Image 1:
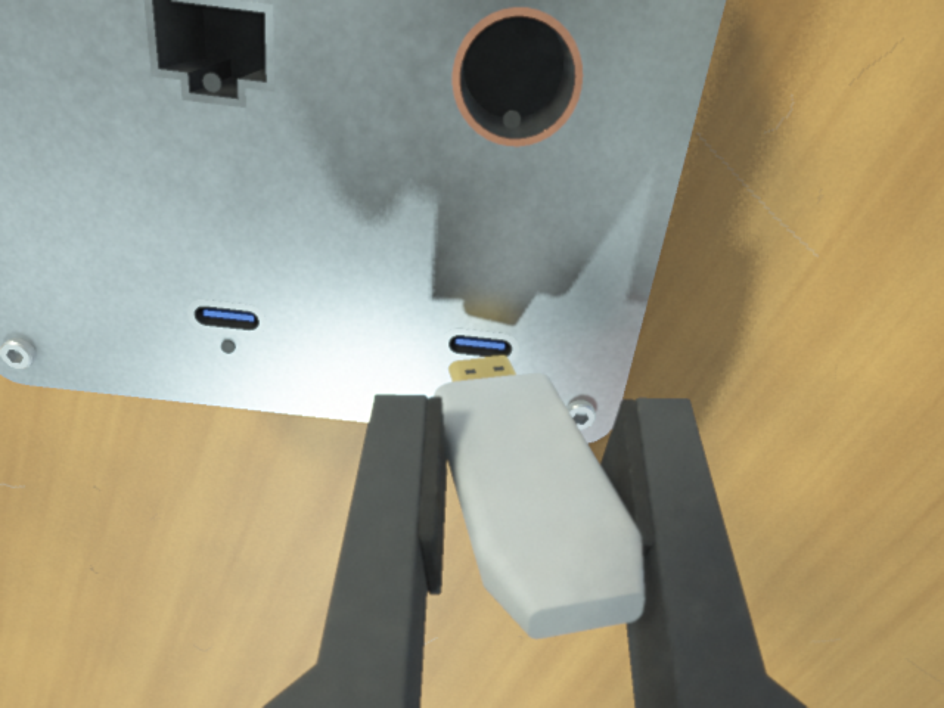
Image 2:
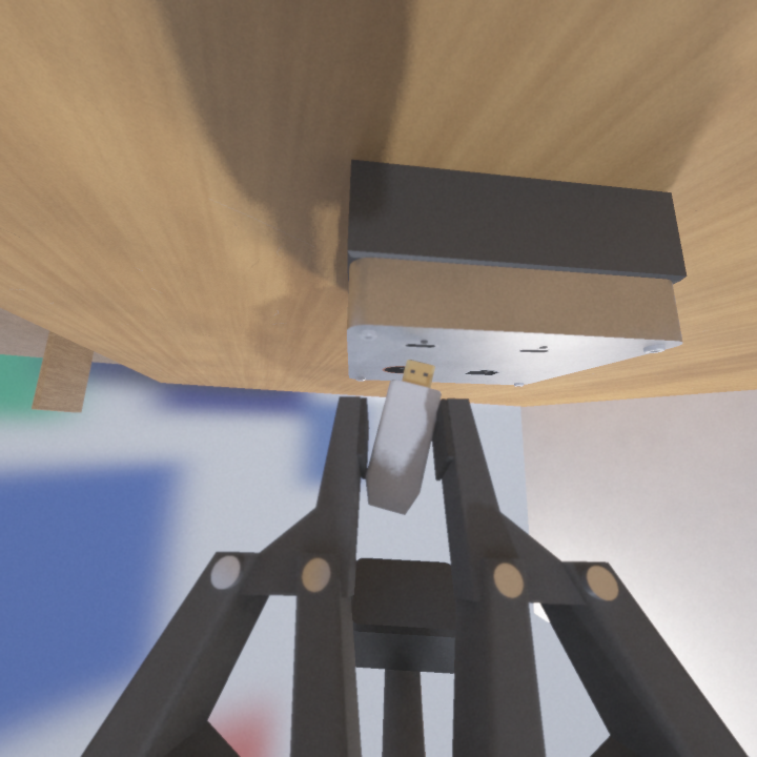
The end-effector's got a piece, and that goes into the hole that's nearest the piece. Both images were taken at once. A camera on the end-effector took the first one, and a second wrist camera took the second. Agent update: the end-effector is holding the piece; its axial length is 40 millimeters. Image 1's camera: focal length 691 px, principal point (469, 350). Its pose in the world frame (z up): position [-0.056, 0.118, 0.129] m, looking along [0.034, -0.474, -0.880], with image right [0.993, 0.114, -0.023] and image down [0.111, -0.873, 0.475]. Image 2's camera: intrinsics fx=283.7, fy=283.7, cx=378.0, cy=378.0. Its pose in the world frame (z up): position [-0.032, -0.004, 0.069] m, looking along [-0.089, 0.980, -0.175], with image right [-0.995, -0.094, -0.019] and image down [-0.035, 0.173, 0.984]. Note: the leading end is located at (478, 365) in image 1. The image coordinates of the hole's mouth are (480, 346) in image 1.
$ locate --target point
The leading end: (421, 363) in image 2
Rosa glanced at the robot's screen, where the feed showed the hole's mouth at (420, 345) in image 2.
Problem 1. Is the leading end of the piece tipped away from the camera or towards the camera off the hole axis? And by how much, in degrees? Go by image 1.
towards, 2 degrees

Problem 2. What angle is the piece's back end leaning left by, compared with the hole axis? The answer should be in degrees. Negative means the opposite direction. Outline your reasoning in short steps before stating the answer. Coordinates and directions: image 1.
Leading end at (478, 365)
30 mm back along its center line: (549, 529)
If it were straight, that would be at (474, 525)
The difference has a component of 75.4 px right
At about 10.77 px/mm, that's 75.4 / 10.77 = 7.0 mm
Its back end leans asin(7.0 / 30) = 13° that way, so its leading end points left
=> -13

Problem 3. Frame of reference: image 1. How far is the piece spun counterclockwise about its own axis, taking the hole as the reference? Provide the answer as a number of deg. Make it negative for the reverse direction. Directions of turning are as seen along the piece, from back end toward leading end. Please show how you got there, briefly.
Across its leading end, its midline runs from (447, 368) to (509, 361)
Matched to the hole, that would run from (447, 365) to (508, 364)
So it's rolled about 6° counterclockwise
=> 6
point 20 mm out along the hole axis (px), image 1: (478, 431)
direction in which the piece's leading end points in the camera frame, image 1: [-0.21, -0.50, 0.84]
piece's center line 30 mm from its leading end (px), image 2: (395, 469)
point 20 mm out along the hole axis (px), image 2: (420, 415)
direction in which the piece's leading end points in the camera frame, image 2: [0.25, -0.95, 0.20]
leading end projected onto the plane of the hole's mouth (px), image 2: (421, 345)
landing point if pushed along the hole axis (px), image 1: (479, 346)
